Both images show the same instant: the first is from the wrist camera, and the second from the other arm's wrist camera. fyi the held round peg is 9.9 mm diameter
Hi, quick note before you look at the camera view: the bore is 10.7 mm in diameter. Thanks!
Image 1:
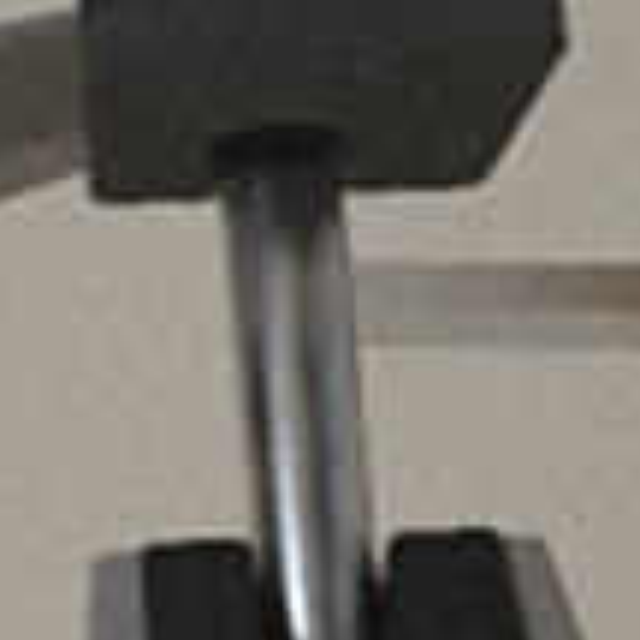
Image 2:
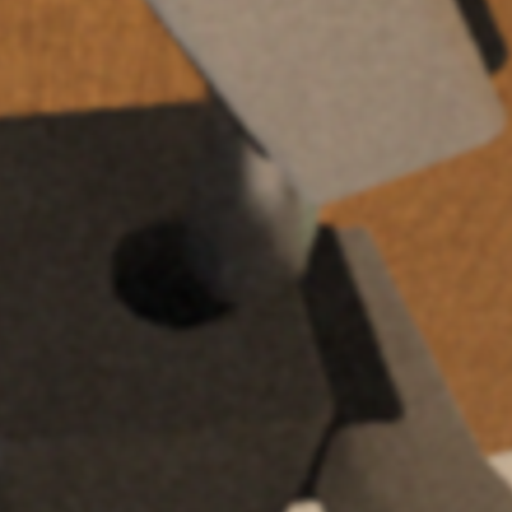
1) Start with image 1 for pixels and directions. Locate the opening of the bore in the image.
[277, 154]
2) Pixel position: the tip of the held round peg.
[279, 187]
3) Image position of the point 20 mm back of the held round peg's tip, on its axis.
[300, 427]
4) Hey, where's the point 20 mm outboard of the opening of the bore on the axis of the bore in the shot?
[295, 407]
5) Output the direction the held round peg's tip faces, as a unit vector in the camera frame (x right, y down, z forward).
[-0.05, -0.97, 0.24]
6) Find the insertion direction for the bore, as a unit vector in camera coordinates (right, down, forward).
[-0.04, -0.98, 0.21]
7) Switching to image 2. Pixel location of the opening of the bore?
[174, 269]
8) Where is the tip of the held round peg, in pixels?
[243, 253]
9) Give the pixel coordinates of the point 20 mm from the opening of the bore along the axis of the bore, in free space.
[205, 112]
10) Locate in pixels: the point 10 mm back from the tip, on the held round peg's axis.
[258, 180]
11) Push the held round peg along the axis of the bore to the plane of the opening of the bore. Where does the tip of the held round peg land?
[242, 255]
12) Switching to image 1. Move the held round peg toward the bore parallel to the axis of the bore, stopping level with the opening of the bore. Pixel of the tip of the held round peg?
[279, 183]
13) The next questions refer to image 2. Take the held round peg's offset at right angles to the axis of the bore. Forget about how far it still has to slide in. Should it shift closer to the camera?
Yes
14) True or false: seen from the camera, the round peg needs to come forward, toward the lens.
True
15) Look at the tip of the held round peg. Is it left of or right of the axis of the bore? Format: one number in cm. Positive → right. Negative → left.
0.51
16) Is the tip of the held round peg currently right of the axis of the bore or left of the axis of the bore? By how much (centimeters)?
0.51 cm right
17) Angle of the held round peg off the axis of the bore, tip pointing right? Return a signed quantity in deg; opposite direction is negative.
2
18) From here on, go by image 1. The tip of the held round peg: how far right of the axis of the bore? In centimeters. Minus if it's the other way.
0.00
